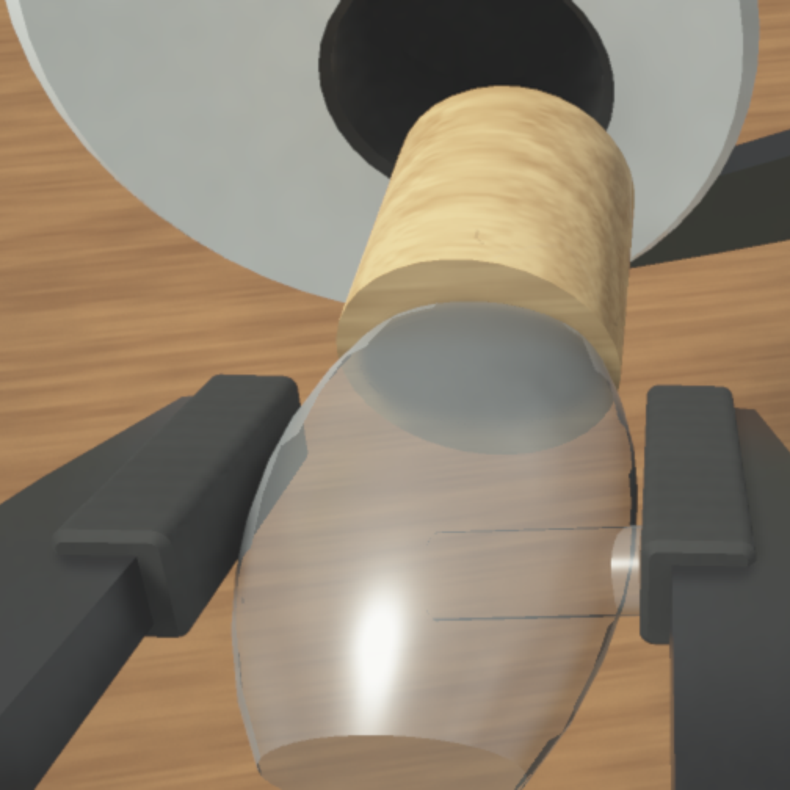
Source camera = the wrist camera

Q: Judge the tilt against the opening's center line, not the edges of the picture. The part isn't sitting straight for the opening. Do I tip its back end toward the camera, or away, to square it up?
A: Away
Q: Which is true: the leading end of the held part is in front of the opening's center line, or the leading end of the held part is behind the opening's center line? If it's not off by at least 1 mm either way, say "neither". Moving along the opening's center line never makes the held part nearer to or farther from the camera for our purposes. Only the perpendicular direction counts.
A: behind
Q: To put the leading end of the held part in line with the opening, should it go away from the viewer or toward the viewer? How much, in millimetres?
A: 5.1 mm toward
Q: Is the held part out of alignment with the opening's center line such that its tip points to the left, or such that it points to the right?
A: right
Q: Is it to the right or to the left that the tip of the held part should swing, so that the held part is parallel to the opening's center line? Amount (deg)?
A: 6.9° left
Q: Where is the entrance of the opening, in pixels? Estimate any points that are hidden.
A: (470, 92)
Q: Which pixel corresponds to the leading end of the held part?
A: (519, 185)
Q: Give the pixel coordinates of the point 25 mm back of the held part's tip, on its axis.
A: (478, 377)
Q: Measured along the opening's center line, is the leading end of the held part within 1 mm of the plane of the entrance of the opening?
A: no
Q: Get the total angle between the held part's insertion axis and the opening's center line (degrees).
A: 7.3
